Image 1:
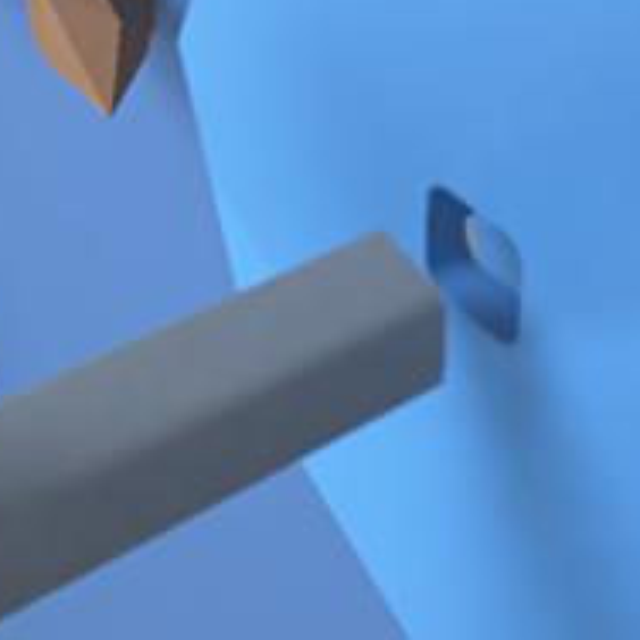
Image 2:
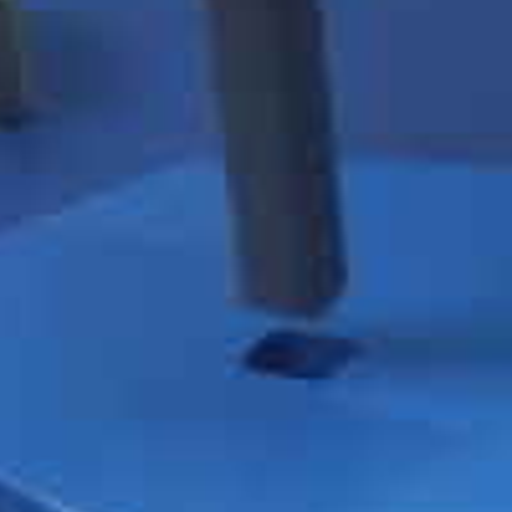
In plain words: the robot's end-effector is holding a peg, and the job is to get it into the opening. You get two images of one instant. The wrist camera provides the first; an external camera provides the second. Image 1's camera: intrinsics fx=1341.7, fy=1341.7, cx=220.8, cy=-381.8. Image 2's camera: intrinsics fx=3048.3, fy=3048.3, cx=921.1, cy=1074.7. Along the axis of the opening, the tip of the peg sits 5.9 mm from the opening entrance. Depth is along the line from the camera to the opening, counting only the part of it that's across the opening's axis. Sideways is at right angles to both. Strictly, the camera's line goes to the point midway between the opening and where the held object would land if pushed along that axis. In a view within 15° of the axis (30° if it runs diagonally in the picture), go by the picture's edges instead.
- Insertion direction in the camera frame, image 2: [-0.05, 0.78, 0.63]

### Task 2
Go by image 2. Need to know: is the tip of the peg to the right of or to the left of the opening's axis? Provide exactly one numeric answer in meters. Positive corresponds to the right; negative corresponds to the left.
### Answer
0.000
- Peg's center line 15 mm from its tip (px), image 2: [277, 134]
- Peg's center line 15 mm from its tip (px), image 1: [203, 406]
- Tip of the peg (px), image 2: [295, 291]
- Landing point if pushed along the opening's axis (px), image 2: [300, 354]
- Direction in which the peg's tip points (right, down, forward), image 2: [-0.05, 0.69, 0.72]
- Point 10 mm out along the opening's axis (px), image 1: [359, 333]
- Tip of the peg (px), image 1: [408, 305]

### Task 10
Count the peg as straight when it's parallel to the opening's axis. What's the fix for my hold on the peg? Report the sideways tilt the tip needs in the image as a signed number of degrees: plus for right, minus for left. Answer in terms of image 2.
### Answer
-2°
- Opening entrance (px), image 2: [299, 355]
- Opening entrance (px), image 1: [471, 263]

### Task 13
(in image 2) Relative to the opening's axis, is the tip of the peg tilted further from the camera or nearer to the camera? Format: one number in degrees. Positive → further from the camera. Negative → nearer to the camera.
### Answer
+7

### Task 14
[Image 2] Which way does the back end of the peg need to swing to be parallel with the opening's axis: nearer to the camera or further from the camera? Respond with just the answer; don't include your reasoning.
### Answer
Further
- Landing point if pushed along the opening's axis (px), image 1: [472, 264]
